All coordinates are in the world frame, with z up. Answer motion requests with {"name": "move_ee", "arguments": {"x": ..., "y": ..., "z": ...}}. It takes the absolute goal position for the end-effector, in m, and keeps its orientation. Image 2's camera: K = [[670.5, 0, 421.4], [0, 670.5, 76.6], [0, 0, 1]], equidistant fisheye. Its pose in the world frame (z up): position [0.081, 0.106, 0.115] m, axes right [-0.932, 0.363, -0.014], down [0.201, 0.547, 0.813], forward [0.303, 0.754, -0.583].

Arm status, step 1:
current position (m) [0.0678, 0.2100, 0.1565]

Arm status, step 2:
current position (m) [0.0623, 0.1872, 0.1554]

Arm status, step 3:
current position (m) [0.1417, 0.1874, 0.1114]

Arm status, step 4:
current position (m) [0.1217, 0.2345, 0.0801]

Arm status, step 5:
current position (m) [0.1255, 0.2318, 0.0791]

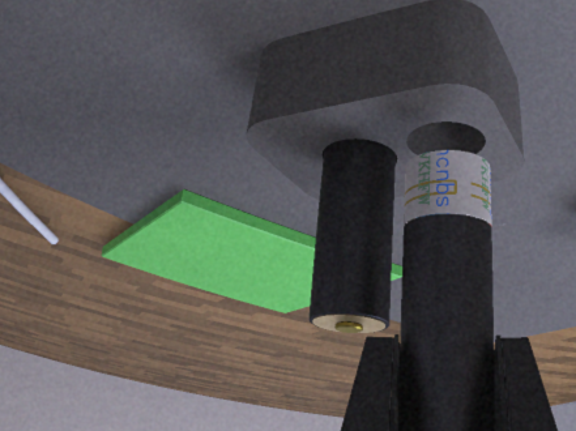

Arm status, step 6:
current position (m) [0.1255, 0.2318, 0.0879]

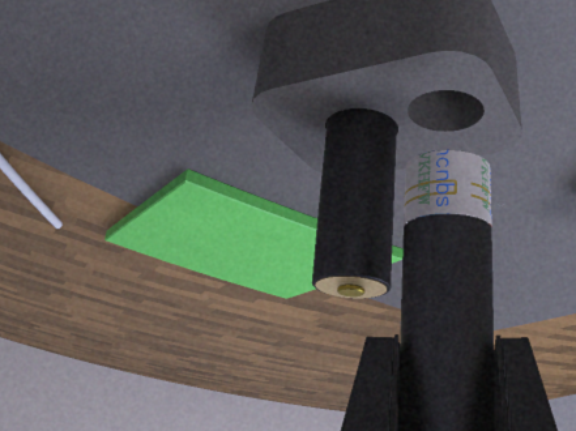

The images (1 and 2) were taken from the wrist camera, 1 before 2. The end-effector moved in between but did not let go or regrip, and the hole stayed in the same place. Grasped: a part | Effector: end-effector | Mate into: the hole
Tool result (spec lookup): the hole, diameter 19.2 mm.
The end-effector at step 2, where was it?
[0.0623, 0.1872, 0.1554]
